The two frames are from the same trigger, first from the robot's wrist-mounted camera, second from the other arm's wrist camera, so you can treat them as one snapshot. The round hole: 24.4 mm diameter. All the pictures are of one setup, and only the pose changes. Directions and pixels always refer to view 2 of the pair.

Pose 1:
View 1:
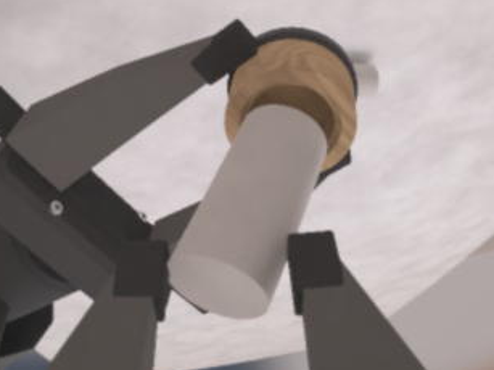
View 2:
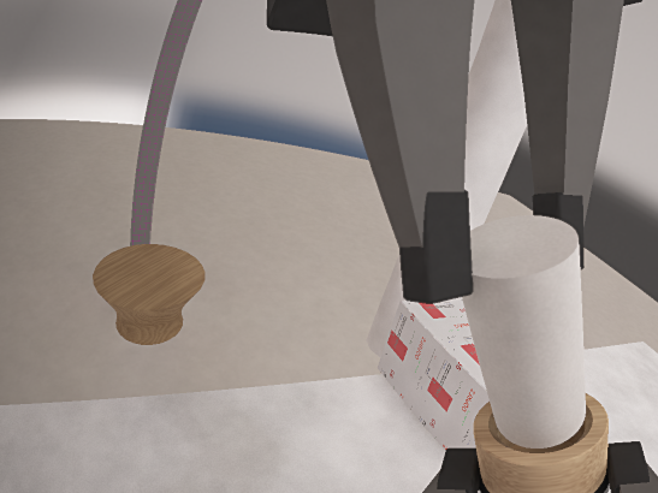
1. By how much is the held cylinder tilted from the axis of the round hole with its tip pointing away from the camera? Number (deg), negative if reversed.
15.9
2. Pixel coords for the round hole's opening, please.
(540, 419)

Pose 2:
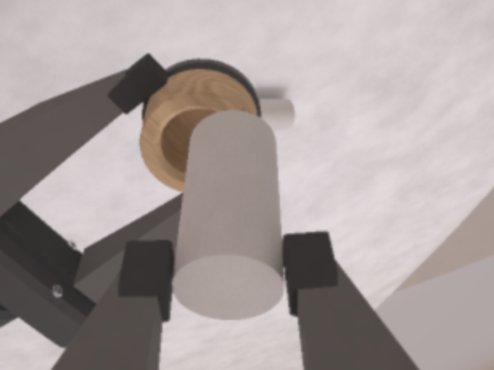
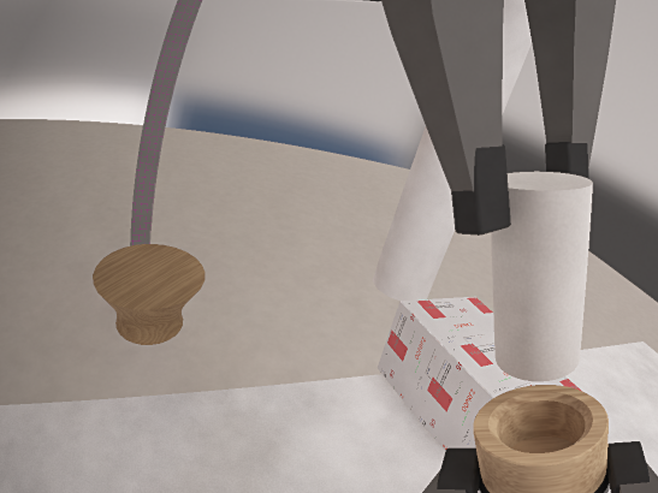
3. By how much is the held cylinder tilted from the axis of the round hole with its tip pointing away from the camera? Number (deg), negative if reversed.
6.7
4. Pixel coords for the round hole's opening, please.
(540, 419)

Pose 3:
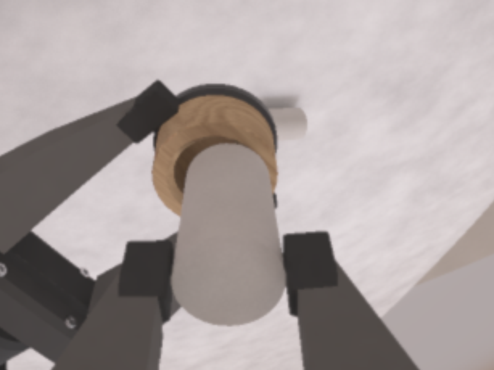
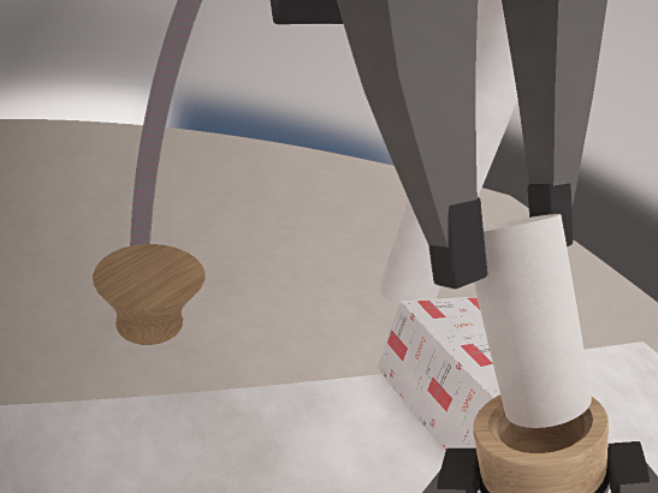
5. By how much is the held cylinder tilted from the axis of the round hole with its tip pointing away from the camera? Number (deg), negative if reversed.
-6.3
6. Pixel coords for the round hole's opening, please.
(540, 419)

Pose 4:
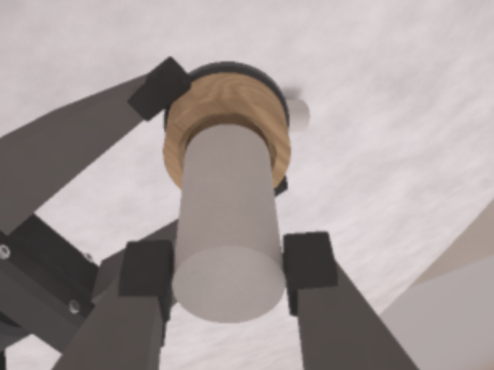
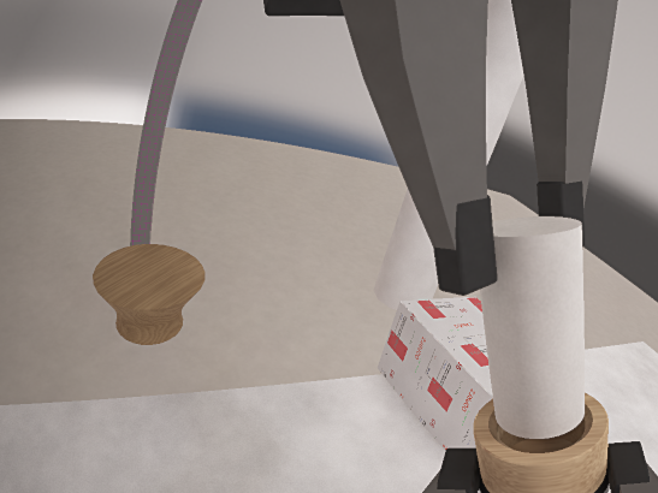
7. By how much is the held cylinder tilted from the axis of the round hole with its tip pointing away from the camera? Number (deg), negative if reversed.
0.0
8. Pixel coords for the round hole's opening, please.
(540, 419)

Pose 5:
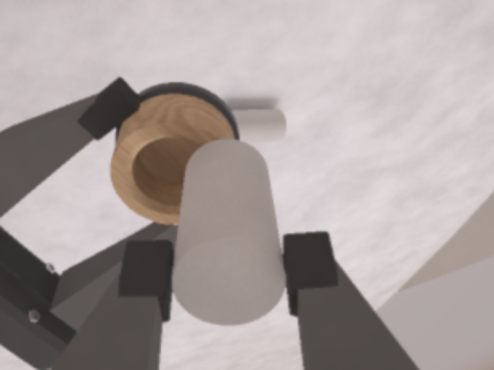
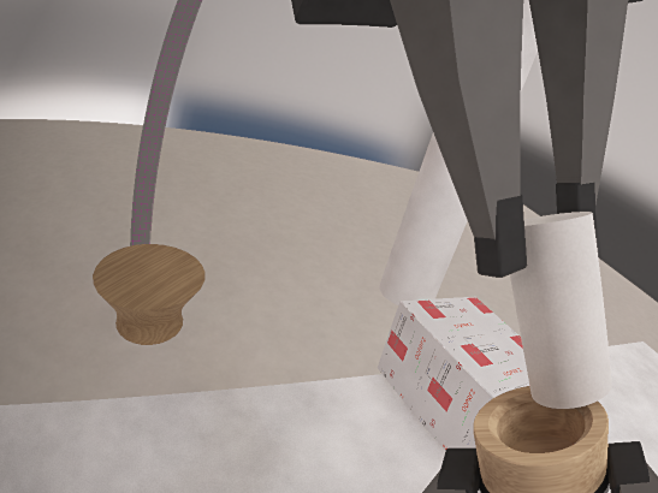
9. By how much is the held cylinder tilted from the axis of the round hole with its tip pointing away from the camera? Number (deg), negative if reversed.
-4.6
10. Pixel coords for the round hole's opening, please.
(540, 419)
